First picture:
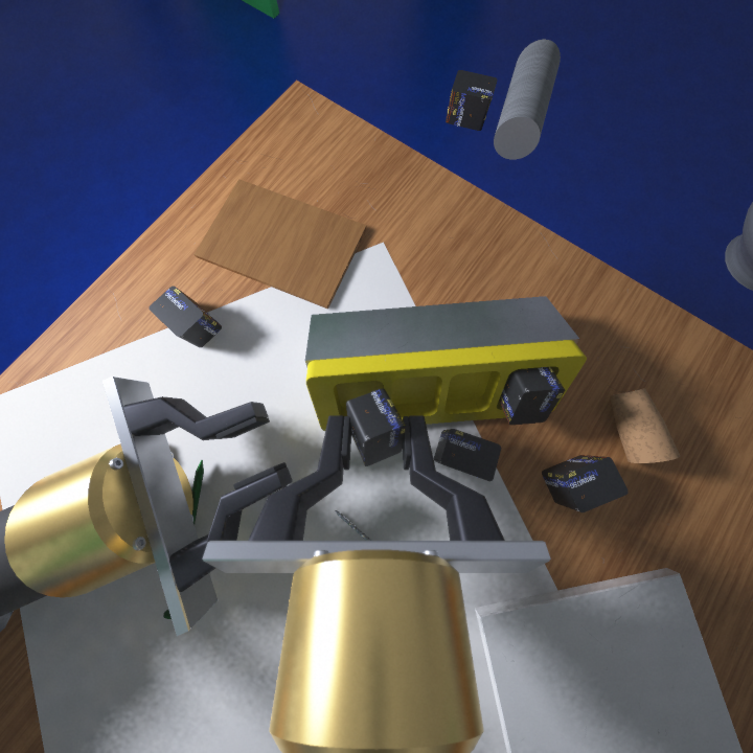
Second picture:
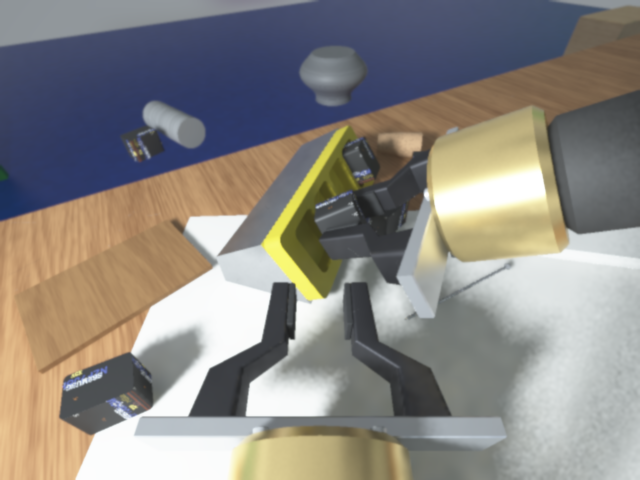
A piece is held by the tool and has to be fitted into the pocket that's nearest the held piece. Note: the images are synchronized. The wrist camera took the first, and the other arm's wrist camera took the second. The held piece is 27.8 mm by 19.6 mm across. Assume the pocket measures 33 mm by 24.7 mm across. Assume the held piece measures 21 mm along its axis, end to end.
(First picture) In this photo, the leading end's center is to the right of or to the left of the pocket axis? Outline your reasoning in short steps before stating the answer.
Leading end at [366, 410], pocket at [360, 403]
Gap along the axis ≈ 7.2 mm
Pushed straight in, it lands at [365, 399]
Its miss has a component of 5.1 px right
Scale that way ≈ 1.95 px/mm
Offset = 5.1 / 1.95 = 2.6 mm
Answer: Right
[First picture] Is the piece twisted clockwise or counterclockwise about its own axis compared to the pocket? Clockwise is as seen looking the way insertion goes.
Clockwise
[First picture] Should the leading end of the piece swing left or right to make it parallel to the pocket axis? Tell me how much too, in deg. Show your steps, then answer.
Leading end at [366, 410]
20 mm back along its center line: [383, 444]
If it were straight, that would be at [368, 446]
The difference has a component of 15.5 px right
At about 2.21 px/mm, that's 15.5 / 2.21 = 7.0 mm
Its tail end leans asin(7.0 / 20) = 20° that way, so its leading end points left
Answer: 20° right
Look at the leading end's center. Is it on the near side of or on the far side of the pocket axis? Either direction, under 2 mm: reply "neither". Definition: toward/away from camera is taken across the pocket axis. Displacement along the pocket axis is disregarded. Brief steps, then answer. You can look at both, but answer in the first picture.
The first picture: leading end at [366, 410], pocket at [360, 403]
The second picture: leading end at [326, 230], pocket at [317, 240]
Let g be the gap along the axis, d the offset away from the first picture's camera, and s the offset to the right in the first picture
s ≈ 2.6 mm
In the first picture it looks 3.8 mm out along the axis: 0.79 g + 0.61 d - 0.01 s = 3.8
In the second picture it looks -4.1 mm across the axis (down is positive): 0.85 d - 0.53 s = -4.1
Solving: g = 7.3 mm, d = -3.2 mm
Answer: Near side
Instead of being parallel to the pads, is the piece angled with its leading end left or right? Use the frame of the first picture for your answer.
Left
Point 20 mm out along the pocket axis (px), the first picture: [361, 436]
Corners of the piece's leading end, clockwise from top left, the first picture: [345, 401], [385, 387], [383, 418], [349, 431]
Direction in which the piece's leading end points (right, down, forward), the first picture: [-0.41, -0.72, 0.56]
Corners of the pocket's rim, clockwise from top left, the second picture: [309, 205], [337, 246], [325, 275], [293, 233]
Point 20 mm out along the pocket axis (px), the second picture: [346, 233]
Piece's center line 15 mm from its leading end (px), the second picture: [351, 221]
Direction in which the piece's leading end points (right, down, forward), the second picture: [-0.90, 0.35, 0.27]
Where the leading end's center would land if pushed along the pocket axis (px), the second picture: [316, 233]
